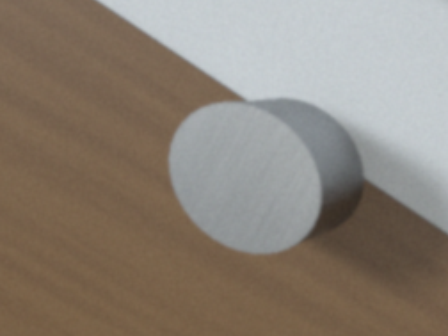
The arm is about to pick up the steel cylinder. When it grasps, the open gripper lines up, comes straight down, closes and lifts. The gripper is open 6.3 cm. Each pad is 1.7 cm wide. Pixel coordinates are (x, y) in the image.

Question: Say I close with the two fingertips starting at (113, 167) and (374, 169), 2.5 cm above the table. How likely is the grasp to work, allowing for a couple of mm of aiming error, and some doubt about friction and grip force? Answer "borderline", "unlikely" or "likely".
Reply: borderline
